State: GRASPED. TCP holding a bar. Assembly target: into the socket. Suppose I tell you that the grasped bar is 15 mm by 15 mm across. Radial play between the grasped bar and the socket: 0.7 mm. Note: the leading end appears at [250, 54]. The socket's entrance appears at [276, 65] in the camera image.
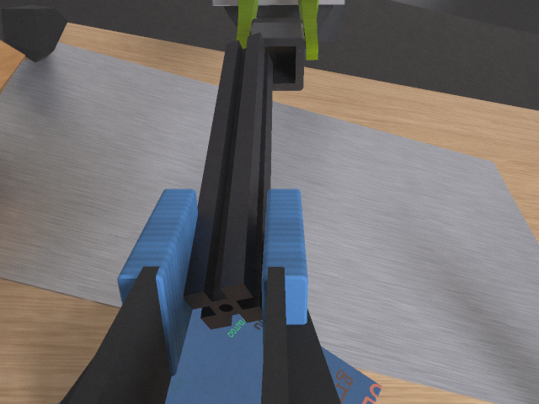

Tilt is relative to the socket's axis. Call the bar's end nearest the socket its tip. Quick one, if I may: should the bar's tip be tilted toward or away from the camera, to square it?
Away
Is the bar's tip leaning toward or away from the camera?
It's leaning toward the camera.
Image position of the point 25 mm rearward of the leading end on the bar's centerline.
[247, 85]
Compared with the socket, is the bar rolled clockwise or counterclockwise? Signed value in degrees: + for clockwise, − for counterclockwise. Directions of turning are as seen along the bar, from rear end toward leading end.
-19.5
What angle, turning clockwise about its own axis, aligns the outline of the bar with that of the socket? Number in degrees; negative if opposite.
19.5
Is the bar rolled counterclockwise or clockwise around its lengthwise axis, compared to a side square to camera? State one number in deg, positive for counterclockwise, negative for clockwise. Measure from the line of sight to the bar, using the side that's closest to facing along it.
27.3
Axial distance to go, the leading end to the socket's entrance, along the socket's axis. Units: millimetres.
1.9 mm
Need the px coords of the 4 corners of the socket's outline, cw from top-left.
[256, 46], [296, 46], [295, 83], [258, 83]
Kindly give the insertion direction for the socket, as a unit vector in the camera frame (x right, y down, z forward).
[0.02, -0.61, 0.79]
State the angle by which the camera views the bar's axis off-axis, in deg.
26.9
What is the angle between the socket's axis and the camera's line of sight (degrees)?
21.0
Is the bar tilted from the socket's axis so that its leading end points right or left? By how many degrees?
1.0 degrees left
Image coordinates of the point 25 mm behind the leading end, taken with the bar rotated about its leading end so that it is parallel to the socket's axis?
[246, 78]
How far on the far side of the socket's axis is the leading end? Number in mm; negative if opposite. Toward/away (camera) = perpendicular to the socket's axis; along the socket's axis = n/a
-4.3
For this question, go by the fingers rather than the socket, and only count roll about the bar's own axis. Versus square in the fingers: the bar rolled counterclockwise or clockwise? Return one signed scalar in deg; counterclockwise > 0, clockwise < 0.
19.5
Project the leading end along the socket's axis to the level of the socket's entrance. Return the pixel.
[250, 52]
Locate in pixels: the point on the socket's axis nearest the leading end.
[276, 67]
